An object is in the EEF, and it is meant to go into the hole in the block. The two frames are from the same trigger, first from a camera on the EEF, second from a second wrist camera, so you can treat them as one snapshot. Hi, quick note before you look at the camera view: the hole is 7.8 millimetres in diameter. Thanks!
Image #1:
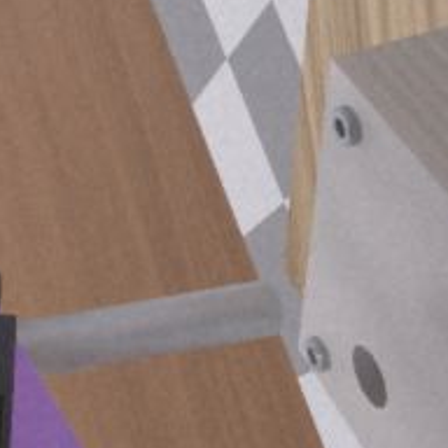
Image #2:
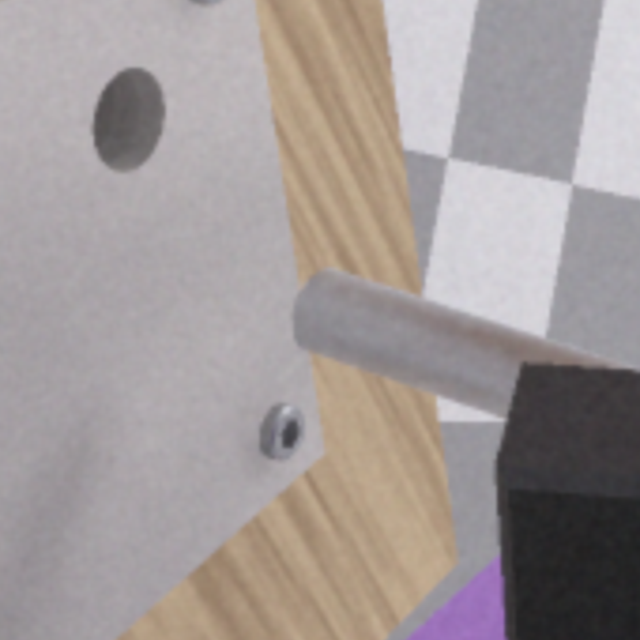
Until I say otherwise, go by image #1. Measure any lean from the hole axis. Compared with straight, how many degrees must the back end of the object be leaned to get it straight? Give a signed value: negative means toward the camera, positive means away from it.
+6.2°
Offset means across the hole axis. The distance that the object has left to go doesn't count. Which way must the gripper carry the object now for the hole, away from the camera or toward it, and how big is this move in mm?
Away from the camera, 10.6 mm.
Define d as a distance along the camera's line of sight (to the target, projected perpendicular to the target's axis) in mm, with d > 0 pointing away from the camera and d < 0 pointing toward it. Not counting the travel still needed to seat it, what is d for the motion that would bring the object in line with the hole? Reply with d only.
10.6
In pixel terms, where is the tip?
(274, 306)
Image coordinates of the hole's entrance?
(369, 376)
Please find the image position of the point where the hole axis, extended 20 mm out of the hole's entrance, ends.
(215, 423)
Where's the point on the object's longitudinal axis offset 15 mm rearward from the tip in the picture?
(152, 328)
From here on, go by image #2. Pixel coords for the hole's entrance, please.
(129, 120)
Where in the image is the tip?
(311, 306)
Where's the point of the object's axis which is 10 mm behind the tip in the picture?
(426, 345)
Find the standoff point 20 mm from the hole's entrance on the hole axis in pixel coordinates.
(352, 156)
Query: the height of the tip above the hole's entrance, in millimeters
12.0
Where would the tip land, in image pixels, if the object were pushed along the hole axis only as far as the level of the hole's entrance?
(185, 280)
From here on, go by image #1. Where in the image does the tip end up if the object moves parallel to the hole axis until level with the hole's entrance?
(369, 278)
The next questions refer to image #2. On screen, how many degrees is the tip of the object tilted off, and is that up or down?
6.3°, up
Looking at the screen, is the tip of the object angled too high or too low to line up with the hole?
Too high
